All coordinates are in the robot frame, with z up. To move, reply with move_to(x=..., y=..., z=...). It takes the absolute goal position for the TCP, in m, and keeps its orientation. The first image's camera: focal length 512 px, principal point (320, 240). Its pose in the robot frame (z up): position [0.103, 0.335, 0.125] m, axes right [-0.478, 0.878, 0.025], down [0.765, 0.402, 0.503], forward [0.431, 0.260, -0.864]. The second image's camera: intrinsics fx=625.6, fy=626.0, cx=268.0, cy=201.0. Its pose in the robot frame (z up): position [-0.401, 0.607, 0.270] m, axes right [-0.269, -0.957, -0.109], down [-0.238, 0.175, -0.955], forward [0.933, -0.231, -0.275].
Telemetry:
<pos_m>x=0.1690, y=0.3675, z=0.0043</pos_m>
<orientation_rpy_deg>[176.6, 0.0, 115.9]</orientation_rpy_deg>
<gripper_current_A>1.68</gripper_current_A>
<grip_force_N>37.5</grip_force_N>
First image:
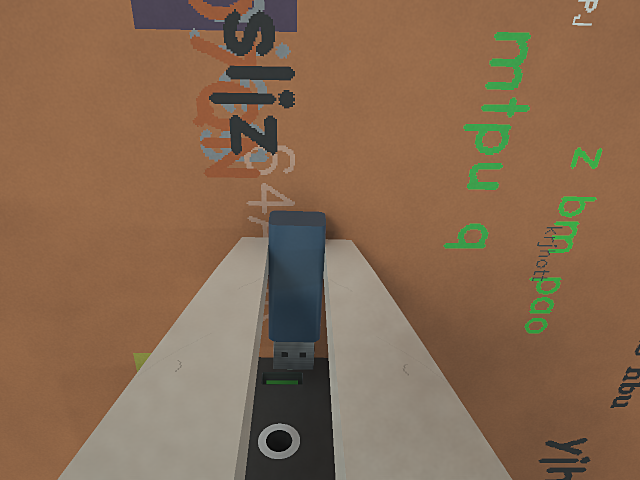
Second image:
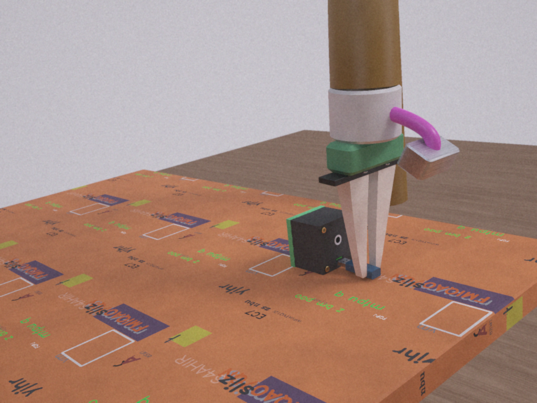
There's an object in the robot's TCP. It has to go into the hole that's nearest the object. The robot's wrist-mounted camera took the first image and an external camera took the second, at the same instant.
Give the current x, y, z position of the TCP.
x=0.1690, y=0.3675, z=0.0043
